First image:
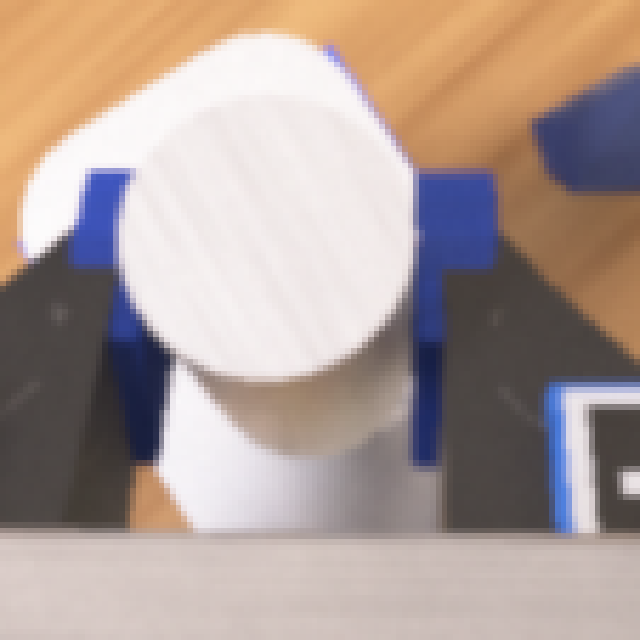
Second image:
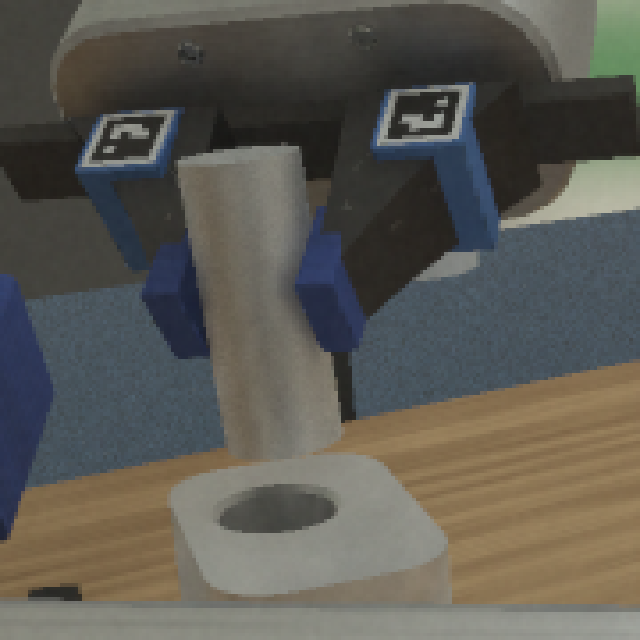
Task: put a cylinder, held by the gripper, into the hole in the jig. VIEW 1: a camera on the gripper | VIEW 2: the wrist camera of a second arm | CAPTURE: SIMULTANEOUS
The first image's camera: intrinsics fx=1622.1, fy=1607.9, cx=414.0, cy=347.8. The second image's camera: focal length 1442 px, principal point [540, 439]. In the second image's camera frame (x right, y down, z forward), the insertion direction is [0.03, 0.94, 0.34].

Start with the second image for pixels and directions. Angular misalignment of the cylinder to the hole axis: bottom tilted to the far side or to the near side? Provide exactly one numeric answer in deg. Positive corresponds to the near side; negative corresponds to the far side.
2

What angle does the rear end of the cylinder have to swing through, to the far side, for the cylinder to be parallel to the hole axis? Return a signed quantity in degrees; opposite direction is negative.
-2

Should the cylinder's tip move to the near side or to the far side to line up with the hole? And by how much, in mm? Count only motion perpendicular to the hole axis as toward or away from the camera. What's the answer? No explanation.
3 mm to the near side

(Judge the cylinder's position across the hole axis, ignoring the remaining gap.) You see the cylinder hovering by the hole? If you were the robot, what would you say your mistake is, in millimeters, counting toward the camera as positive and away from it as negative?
-3 mm

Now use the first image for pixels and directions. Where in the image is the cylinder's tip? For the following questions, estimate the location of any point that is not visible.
[308, 356]

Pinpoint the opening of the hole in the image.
[331, 338]

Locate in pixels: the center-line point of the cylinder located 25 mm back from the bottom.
[292, 309]

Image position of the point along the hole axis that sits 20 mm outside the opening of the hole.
[308, 300]

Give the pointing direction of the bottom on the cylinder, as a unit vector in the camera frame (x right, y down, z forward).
[-0.01, 0.18, 0.98]

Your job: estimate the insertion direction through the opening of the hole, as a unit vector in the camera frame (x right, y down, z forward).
[0.06, 0.18, 0.98]

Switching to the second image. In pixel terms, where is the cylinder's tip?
[285, 440]

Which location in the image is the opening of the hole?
[277, 507]

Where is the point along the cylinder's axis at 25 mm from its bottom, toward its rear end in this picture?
[263, 308]

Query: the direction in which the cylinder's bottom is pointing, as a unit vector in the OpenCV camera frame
[0.10, 0.94, 0.32]

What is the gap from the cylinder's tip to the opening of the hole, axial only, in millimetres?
12

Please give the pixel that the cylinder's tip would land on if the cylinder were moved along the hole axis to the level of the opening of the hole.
[291, 499]

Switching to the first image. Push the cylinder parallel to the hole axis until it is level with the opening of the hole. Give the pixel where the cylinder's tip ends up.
[321, 375]

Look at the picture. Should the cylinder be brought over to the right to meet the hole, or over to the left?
right

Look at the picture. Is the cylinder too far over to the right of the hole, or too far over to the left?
left

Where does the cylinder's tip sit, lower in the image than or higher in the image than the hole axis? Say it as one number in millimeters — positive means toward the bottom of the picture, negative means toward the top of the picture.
4
